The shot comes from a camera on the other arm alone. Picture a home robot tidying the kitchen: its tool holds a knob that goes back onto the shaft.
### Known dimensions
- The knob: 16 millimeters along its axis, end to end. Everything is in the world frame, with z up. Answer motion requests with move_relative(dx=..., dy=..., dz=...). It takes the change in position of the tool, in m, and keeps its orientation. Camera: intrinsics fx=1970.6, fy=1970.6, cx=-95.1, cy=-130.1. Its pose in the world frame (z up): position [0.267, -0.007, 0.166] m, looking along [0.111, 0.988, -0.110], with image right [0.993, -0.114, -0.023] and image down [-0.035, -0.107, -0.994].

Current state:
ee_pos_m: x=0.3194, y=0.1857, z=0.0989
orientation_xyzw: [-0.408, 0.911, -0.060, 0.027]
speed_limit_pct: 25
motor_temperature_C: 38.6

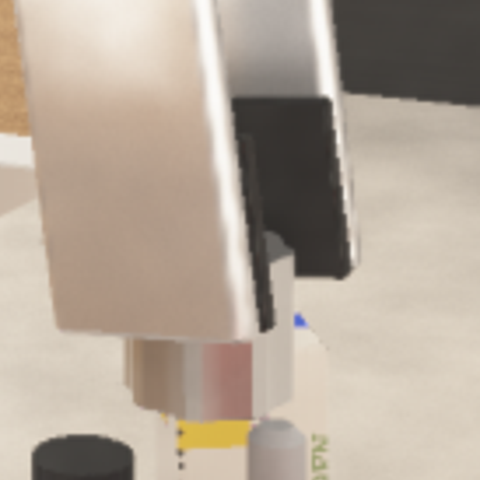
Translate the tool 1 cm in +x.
move_relative(dx=0.0100, dy=0.0000, dz=0.0000)
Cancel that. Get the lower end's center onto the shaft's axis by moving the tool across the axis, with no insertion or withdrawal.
move_relative(dx=0.0049, dy=-0.0077, dz=0.0000)
